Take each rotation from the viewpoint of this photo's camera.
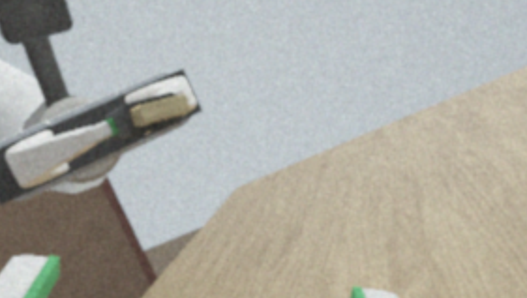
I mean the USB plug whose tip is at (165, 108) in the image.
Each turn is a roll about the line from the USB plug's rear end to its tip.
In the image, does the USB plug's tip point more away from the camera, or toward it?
toward
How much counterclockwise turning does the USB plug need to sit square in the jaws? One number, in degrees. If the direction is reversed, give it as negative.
+9
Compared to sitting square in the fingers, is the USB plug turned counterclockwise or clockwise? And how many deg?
clockwise, 9°
